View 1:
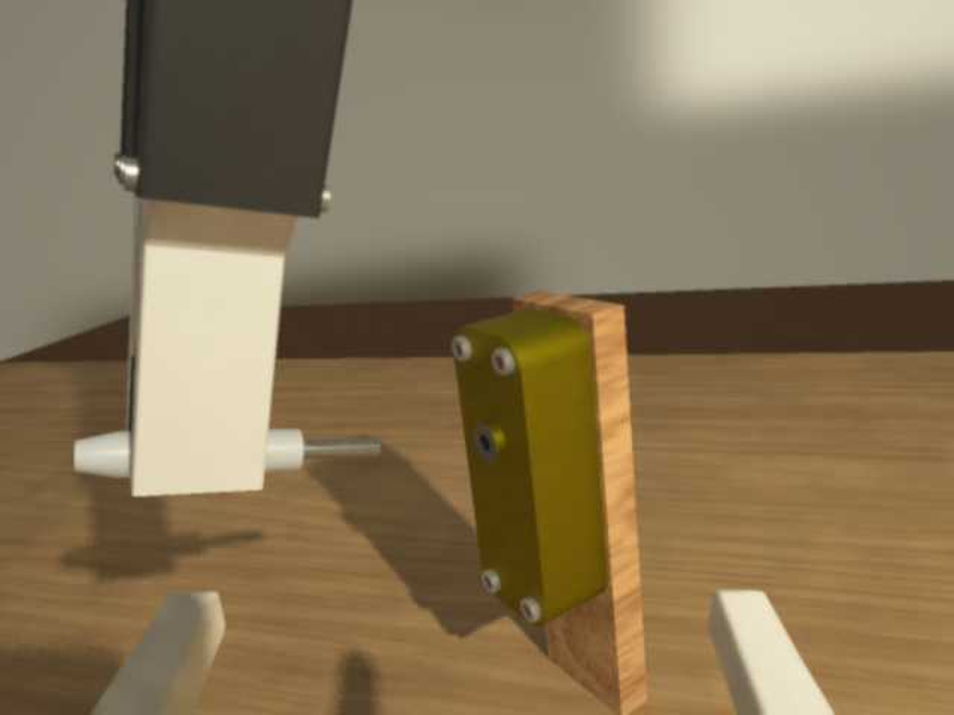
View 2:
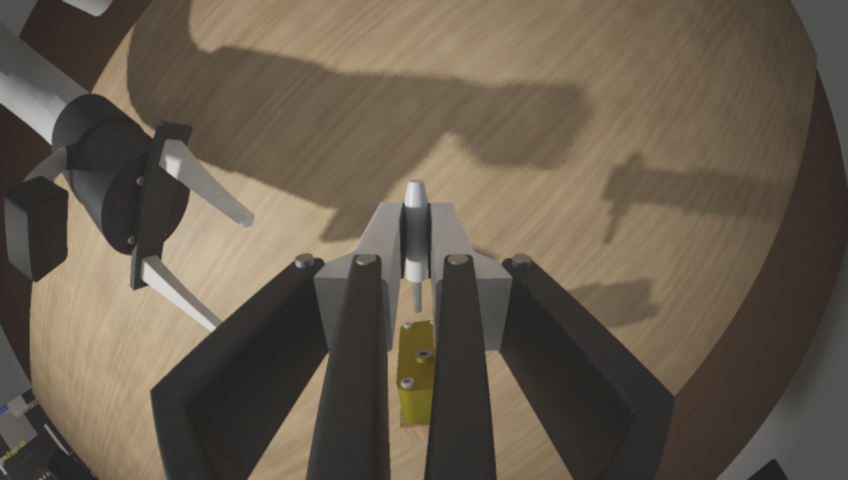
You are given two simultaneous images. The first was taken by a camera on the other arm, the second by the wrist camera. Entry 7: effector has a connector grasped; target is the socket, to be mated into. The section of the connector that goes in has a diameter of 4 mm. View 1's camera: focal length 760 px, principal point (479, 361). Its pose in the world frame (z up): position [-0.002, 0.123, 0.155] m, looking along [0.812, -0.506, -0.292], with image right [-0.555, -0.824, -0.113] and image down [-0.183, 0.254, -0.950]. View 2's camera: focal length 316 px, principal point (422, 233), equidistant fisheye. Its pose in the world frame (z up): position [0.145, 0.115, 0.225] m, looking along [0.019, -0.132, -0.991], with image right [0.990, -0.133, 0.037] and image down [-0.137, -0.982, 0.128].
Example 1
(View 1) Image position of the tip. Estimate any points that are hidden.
(380, 447)
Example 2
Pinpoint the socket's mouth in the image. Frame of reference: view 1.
(484, 442)
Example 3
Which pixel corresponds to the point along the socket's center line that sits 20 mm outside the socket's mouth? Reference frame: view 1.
(411, 470)
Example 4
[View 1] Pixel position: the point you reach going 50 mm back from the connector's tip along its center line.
(127, 454)
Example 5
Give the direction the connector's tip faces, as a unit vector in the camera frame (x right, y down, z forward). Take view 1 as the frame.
[0.89, 0.03, 0.46]
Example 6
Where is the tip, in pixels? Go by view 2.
(417, 311)
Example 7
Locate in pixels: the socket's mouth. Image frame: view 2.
(424, 353)
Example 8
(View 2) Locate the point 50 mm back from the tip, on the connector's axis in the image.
(416, 203)
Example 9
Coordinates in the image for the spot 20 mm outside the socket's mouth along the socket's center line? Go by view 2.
(418, 317)
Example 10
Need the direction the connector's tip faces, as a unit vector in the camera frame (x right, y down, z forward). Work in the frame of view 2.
[0.00, 0.92, 0.38]
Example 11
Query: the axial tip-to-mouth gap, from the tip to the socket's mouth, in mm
26.5 mm
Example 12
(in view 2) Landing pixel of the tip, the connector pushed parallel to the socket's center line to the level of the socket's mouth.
(425, 361)
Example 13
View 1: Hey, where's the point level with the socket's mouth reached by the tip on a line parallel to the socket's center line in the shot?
(480, 412)
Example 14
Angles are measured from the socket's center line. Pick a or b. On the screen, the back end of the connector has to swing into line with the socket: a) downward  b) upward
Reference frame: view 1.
a
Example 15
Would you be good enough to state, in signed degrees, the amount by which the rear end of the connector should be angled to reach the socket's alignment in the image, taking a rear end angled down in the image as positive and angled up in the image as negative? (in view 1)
+17°
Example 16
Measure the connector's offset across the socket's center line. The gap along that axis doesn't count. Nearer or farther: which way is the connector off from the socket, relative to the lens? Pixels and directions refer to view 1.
Nearer
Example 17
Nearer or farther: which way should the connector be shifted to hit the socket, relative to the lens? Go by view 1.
Farther
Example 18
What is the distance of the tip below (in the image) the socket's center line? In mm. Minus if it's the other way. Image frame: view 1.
-7.2
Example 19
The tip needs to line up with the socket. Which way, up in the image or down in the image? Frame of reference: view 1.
Down
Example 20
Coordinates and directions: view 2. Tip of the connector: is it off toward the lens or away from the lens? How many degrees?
Away from the lens, 15°
